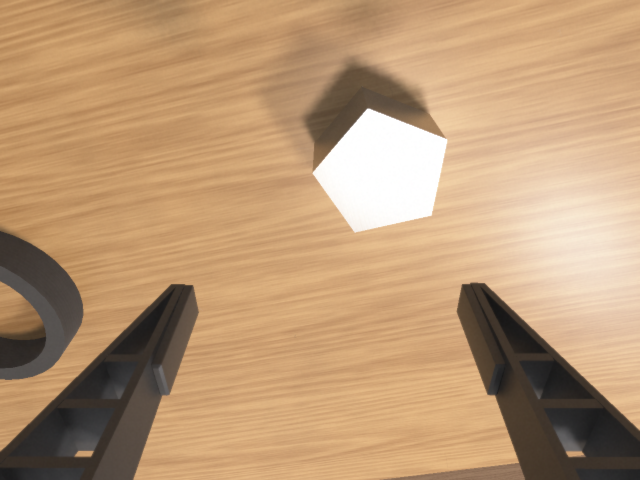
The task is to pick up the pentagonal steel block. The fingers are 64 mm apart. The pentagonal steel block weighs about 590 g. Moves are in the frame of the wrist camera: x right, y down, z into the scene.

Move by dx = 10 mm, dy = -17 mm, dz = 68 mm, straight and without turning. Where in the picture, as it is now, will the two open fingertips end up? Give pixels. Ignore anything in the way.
(269, 232) and (431, 231)

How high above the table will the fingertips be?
60 mm

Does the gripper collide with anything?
No.

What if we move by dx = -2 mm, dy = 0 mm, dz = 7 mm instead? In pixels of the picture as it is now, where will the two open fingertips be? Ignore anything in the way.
(195, 293) and (442, 292)

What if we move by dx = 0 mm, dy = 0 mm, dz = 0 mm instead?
(198, 298) and (460, 297)

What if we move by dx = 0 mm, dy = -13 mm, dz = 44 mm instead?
(232, 244) and (418, 243)

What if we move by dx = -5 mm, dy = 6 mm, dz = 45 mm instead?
(218, 298) and (403, 298)
